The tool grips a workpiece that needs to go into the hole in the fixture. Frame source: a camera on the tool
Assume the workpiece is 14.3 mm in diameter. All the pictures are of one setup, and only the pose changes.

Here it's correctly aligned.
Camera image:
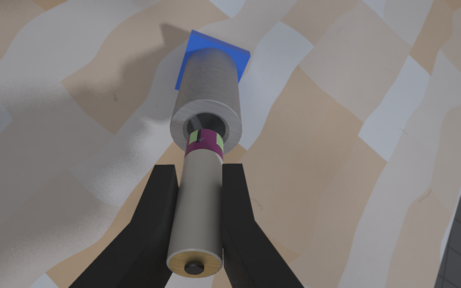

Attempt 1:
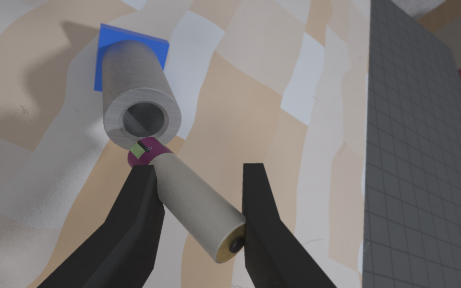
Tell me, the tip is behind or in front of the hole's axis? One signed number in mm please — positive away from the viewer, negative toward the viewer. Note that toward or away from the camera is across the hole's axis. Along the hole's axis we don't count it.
+5.4
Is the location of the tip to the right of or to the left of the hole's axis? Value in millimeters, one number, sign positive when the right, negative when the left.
-2.2
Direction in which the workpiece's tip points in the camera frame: [-0.67, -0.47, 0.58]
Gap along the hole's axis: 12.6 mm

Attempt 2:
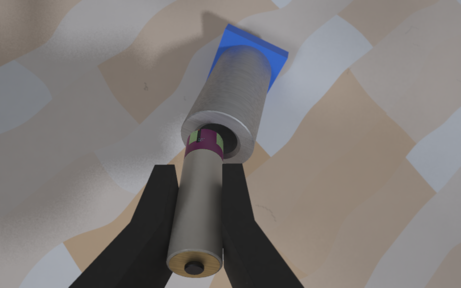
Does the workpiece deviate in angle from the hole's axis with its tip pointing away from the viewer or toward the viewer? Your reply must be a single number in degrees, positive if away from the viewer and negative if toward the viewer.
+9
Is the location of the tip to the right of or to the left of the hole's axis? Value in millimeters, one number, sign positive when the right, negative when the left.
-4.0
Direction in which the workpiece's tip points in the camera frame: [-0.01, -0.62, 0.78]
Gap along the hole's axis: 2.0 mm
